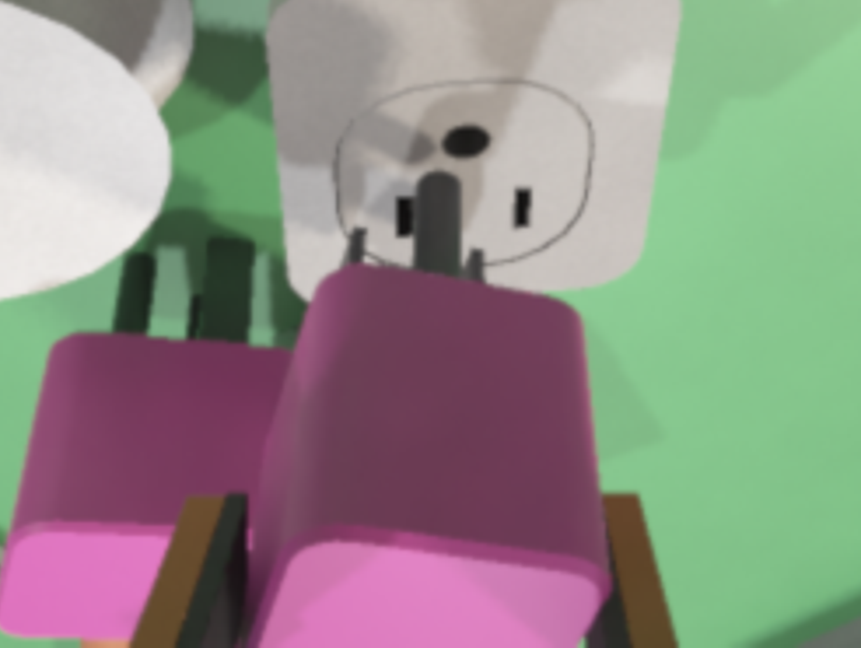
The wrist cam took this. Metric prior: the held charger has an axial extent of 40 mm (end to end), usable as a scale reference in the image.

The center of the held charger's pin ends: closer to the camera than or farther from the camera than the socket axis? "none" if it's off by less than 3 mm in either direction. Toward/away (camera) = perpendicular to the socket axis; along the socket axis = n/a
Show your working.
Tip at [424, 222], socket at [465, 180]
Gap along the axis ≈ 3.1 mm
Pushed straight in, it lands at [422, 198]
Its miss has a component of 11.7 px farther from the camera
Scale that way ≈ 6.29 px/mm
Offset = 11.7 / 6.29 = 1.9 mm
Answer: none

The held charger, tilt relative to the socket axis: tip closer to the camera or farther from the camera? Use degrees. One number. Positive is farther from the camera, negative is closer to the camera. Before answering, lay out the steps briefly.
If it were straight, the held charger would be seen about 52° from end-on
It's seen about 49° from end-on
Its tail end leans 52 - 49 = 3° closer to the camera, so its tip points farther from the camera
Answer: 3

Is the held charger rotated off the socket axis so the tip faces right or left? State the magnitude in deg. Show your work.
Tip at [424, 222]
30 mm back along its center line: [413, 519]
If it were straight, that would be at [451, 528]
The difference has a component of 36.4 px left
At about 12.33 px/mm, that's 36.4 / 12.33 = 3.0 mm
Its tail end leans asin(3.0 / 30) = 6° that way, so its tip points right
Answer: right, 6°

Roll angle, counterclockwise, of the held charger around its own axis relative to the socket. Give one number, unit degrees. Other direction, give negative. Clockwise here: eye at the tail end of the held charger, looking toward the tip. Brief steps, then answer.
Across its tip, its midline runs from [357, 210] to [490, 234]
Matched to the socket, that would run from [355, 222] to [492, 222]
So it's rolled about 14° clockwise
Answer: -14

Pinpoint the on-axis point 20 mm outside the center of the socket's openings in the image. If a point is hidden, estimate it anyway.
[487, 357]

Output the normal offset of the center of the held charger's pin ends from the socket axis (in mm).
5.0 mm
